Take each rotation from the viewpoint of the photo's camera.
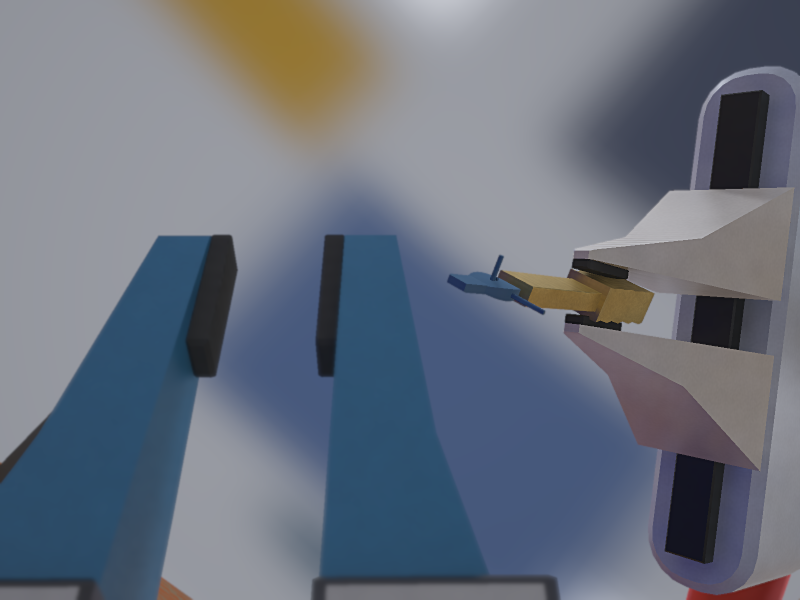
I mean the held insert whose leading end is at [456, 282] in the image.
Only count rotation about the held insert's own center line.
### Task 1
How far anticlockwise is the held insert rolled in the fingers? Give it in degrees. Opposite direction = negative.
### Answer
-20

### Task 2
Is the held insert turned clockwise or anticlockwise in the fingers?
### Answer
Clockwise
